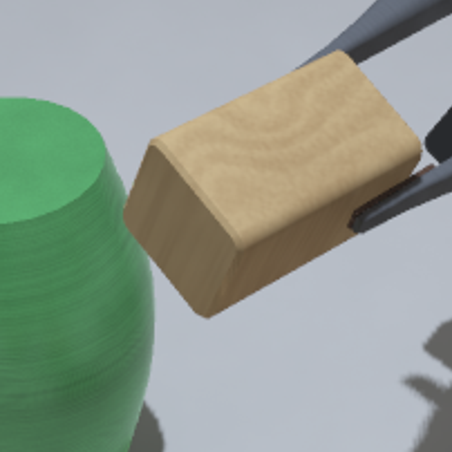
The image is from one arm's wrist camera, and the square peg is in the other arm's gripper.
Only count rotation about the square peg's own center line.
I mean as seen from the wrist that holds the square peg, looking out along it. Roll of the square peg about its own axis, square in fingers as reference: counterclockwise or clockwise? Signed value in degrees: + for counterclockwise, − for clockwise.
+5.0
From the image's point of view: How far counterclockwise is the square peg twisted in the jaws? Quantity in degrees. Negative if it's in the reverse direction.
-5.0
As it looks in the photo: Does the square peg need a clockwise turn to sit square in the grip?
no
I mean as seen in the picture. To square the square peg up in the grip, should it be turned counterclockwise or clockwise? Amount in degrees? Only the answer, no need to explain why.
counterclockwise, 5.0 deg
